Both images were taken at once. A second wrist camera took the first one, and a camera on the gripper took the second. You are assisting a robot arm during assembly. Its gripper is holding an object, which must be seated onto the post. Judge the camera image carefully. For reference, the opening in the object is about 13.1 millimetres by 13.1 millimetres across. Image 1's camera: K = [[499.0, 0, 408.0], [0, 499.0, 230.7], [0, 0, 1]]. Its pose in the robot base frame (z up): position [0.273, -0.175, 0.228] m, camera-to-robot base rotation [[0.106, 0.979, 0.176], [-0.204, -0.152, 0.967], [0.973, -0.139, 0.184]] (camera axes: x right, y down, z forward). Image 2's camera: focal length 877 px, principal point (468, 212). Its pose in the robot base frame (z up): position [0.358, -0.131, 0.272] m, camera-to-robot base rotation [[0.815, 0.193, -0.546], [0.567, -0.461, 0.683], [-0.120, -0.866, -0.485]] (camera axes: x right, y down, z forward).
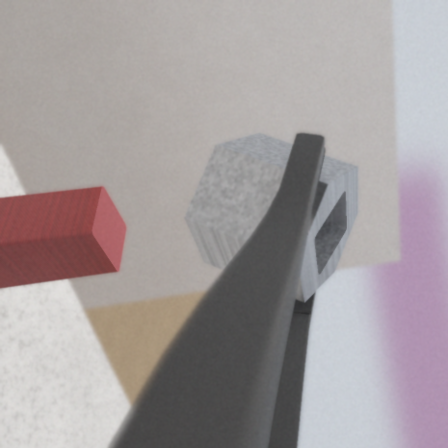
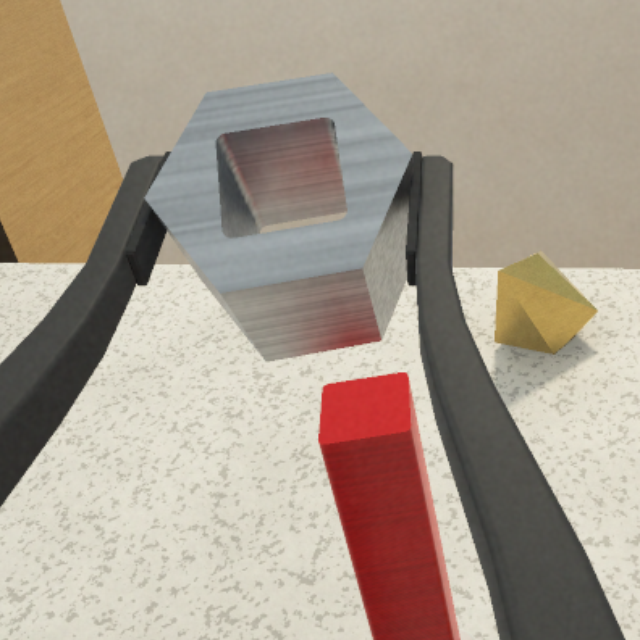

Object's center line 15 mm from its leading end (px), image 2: (293, 209)
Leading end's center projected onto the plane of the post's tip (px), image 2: (346, 398)
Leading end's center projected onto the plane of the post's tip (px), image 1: (107, 211)
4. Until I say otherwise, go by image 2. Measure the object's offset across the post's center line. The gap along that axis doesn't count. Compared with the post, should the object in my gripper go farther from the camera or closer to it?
It should go closer to the camera.
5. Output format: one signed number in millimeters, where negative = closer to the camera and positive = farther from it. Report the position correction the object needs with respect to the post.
-3
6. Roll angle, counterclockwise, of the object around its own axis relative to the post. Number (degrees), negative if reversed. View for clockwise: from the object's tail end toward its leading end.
+3
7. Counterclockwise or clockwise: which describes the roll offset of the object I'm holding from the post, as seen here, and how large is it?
Counterclockwise, 3°.
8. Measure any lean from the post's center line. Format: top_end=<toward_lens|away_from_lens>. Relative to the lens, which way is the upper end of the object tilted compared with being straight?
top_end=toward_lens
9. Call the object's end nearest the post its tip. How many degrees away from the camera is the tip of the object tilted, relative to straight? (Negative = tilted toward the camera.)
34°
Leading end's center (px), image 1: (230, 196)
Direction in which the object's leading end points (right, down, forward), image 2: [0.00, 0.46, 0.89]
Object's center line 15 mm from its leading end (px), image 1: (296, 220)
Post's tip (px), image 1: (110, 229)
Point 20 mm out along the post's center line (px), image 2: (337, 290)
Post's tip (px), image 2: (365, 406)
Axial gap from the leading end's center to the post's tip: 23 mm
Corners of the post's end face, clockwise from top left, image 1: (102, 183), (127, 226), (119, 274), (91, 232)
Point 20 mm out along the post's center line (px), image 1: (217, 215)
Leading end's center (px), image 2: (313, 262)
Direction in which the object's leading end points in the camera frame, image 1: [-0.93, -0.33, 0.16]
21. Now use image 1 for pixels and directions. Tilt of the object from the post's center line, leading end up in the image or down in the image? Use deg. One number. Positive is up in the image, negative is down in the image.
+25
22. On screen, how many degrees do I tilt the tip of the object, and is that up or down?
25°, down
